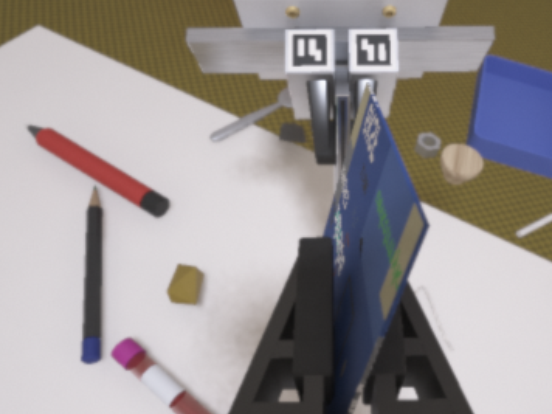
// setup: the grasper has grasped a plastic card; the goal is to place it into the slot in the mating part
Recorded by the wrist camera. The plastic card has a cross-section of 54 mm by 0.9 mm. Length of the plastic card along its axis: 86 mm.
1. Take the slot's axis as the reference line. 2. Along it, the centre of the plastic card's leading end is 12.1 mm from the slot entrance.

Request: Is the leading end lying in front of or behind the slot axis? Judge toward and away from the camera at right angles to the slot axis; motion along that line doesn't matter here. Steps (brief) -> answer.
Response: Leading end at [343, 167], slot at [343, 178]
Gap along the axis ≈ 12.1 mm
Pushed straight in, it lands at [342, 153]
Its miss has a component of 25.4 px toward the viewer
Scale that way ≈ 2.72 px/mm
Offset = 25.4 / 2.72 = 9.3 mm
=> In front

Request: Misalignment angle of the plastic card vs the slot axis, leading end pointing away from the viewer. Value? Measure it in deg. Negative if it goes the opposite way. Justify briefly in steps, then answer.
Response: Leading end at [343, 167]
50 mm back along its center line: [353, 251]
If it were straight, that would be at [346, 257]
The difference has a component of 5.4 px toward the viewer
At about 3.71 px/mm, that's 5.4 / 3.71 = 1.5 mm
Its tail end leans asin(1.5 / 50) = 2° that way, so its leading end points away from the viewer
=> 2

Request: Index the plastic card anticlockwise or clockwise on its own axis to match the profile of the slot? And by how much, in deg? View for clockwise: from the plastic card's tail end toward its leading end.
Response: Anticlockwise, 16°

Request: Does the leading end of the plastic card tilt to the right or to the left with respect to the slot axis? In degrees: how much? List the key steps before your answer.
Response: Leading end at [343, 167]
50 mm back along its center line: [353, 251]
If it were straight, that would be at [346, 257]
The difference has a component of 6.9 px to the right
At about 4.47 px/mm, that's 6.9 / 4.47 = 1.5 mm
Its tail end leans asin(1.5 / 50) = 2° that way, so its leading end points to the left
=> Left, 2°

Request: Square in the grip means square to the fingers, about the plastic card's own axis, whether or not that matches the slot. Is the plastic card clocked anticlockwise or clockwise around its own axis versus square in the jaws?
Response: Clockwise
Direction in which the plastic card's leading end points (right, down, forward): [-0.05, -0.51, 0.86]
